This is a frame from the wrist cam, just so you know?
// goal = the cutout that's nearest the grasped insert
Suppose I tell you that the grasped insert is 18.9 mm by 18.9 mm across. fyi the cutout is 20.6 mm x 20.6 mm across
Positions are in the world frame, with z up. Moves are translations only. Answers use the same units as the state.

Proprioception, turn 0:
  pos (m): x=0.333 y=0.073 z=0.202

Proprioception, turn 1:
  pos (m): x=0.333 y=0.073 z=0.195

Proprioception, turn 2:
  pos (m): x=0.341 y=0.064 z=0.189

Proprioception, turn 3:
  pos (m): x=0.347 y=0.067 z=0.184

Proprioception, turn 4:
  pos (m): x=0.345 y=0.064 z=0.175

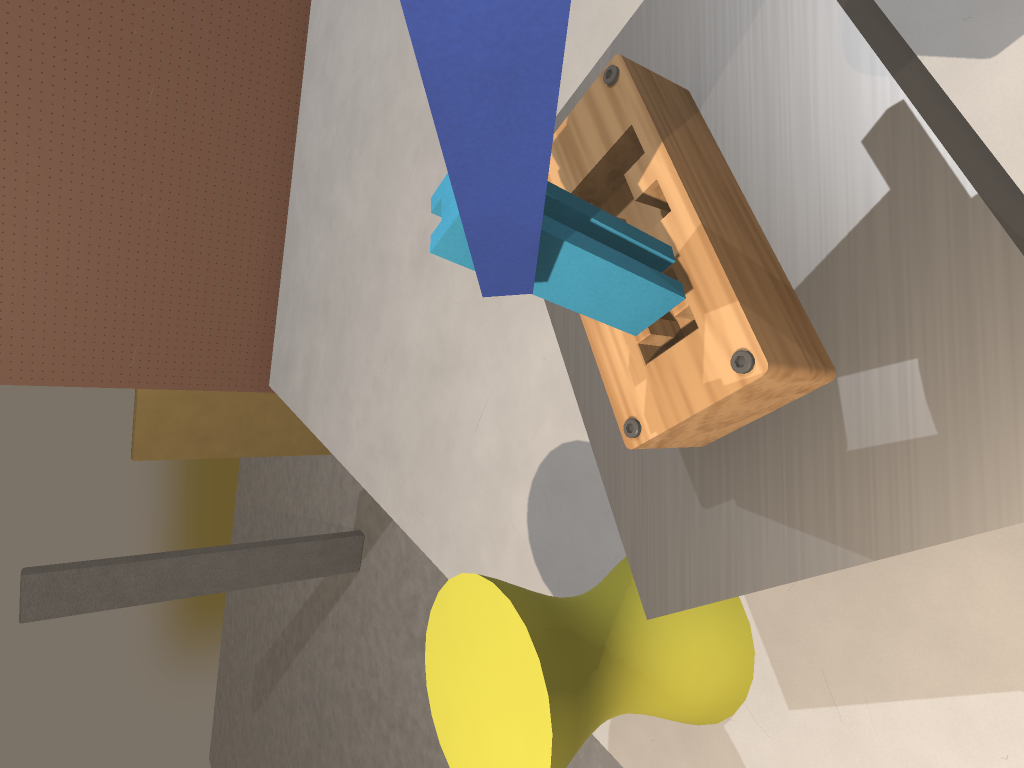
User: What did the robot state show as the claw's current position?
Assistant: x=0.345 y=0.064 z=0.175

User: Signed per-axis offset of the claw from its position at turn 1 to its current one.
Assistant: x=0.012 y=-0.009 z=-0.020
